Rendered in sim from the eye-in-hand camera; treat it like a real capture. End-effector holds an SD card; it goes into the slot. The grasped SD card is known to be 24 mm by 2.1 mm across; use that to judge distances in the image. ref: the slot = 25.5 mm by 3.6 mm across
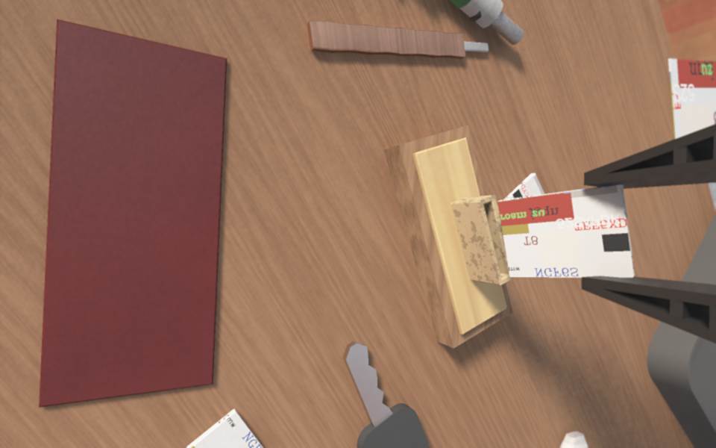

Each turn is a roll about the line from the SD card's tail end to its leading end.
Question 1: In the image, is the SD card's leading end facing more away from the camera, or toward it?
away
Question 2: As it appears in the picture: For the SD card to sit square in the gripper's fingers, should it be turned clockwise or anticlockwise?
clockwise
